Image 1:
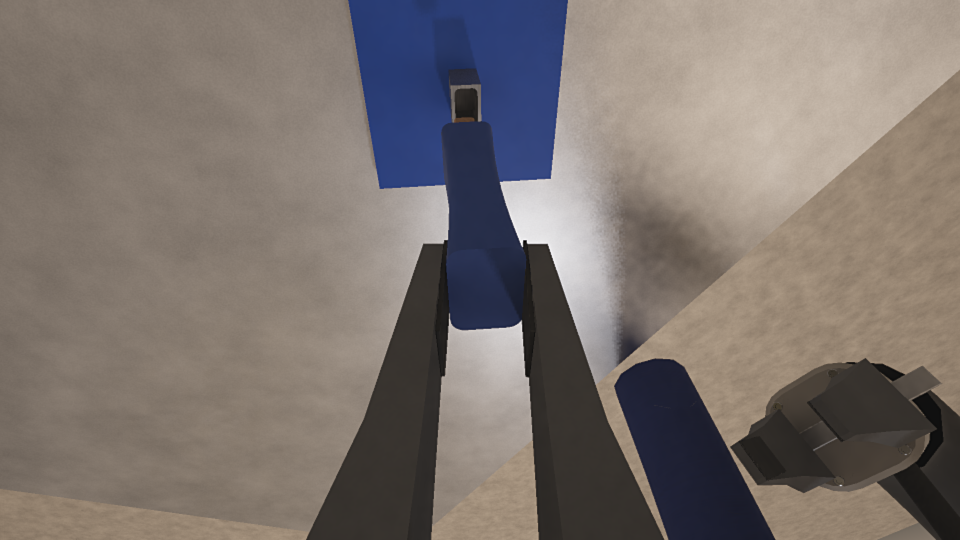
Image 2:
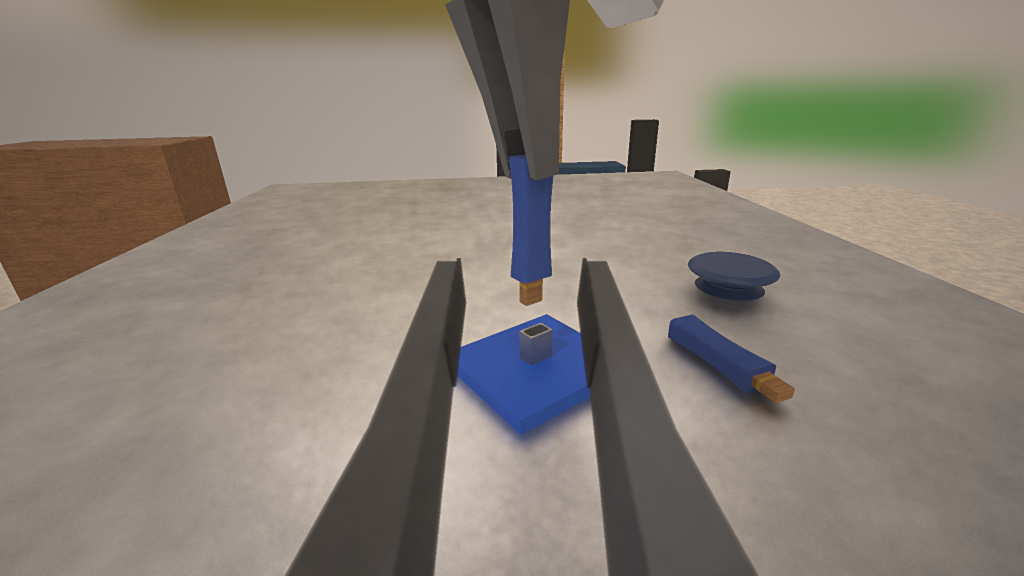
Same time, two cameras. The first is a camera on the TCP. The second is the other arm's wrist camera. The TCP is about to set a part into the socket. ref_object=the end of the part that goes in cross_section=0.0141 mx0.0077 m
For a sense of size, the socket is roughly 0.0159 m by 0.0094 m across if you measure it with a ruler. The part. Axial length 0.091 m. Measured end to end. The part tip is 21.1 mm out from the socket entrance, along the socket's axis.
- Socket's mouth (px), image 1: (466, 108)
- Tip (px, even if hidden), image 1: (464, 135)
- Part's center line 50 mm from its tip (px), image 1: (473, 200)
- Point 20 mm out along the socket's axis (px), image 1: (470, 127)
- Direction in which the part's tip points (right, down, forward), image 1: [-0.07, -0.61, 0.79]
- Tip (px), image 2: (531, 301)
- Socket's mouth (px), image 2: (536, 330)
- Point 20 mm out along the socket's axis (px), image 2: (536, 303)
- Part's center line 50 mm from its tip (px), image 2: (531, 226)
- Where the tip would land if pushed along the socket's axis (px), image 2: (531, 330)
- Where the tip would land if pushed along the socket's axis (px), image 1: (461, 114)

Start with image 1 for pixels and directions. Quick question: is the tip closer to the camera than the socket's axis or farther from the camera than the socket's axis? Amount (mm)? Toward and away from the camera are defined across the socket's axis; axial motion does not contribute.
Farther, 2 mm

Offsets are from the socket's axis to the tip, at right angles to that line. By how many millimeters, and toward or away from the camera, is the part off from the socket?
2 mm away from the camera.

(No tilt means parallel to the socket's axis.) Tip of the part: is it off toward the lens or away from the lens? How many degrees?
Away from the lens, 1.7°

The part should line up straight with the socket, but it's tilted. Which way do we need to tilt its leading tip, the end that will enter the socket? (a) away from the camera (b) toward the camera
b

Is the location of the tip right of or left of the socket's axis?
Left

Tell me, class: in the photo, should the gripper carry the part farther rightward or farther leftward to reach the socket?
It should carry it farther rightward.
